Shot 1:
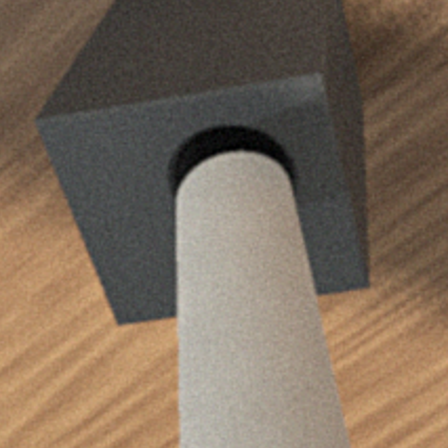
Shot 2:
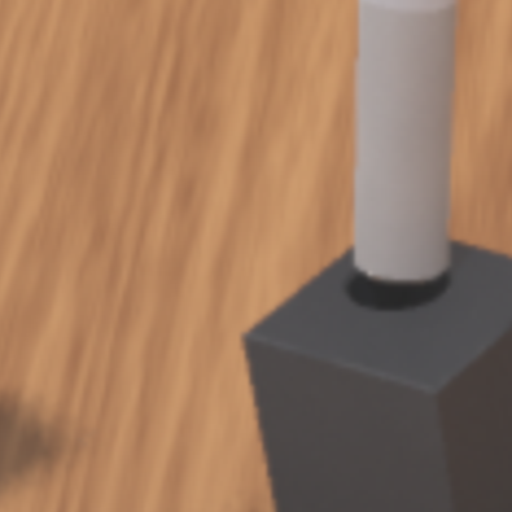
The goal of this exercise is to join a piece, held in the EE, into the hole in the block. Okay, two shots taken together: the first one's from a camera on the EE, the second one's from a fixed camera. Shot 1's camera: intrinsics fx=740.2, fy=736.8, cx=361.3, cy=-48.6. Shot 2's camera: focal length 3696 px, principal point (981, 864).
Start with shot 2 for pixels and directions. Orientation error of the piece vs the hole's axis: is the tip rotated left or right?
Left
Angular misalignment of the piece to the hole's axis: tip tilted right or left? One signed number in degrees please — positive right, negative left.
-10
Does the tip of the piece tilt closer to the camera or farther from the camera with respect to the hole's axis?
Closer
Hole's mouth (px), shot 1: (233, 178)
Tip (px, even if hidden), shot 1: (234, 195)
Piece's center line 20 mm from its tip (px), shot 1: (246, 298)
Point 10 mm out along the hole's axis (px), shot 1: (223, 224)
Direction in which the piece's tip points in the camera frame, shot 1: [-0.24, -0.36, 0.90]
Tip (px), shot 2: (400, 266)
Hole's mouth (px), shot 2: (398, 280)
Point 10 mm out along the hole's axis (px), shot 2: (390, 233)
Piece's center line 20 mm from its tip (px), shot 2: (403, 163)
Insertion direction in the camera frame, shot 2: [0.03, 0.76, 0.65]
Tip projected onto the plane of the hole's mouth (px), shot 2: (403, 280)
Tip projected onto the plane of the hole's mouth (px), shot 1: (237, 182)
